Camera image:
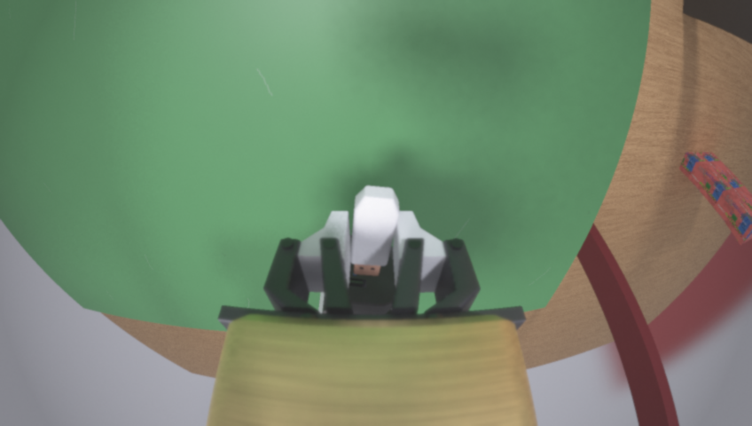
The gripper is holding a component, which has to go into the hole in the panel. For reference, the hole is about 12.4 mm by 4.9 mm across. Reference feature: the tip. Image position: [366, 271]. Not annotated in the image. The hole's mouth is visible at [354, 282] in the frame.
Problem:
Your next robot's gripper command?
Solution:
Swing the component's back end 5° to the right, pivoting on its tip. Shift the component 0.4 cm to the left and 0.1 cm nearer to the camera. Then slide it straight in.
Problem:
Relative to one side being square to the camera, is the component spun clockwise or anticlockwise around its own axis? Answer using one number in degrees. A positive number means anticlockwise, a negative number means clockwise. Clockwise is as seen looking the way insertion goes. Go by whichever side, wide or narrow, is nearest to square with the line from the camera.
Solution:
7
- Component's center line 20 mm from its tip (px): [370, 245]
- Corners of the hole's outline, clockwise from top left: [342, 276], [366, 279], [366, 287], [342, 284]
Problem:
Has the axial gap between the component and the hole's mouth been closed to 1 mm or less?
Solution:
No
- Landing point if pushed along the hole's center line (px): [362, 282]
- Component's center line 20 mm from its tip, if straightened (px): [374, 245]
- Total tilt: 5°
